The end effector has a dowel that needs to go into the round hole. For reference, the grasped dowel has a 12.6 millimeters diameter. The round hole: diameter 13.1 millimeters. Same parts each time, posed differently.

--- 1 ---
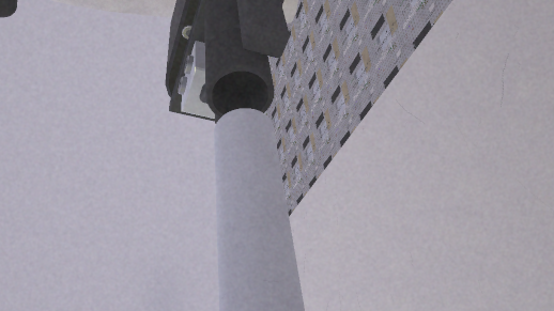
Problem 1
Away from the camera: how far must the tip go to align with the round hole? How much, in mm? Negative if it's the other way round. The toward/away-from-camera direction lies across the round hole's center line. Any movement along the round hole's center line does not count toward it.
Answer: 0
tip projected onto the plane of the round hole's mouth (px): [240, 95]

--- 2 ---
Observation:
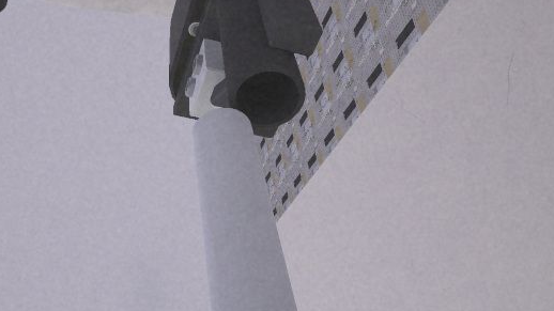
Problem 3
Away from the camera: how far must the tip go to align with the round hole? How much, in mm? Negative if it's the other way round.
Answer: -5
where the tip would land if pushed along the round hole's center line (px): [221, 127]

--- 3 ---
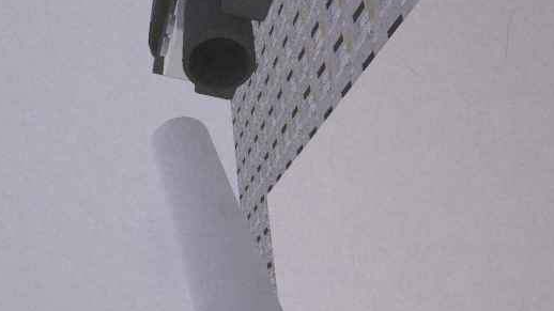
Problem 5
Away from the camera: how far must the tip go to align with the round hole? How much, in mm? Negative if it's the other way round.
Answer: -11
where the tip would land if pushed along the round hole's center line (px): [181, 102]
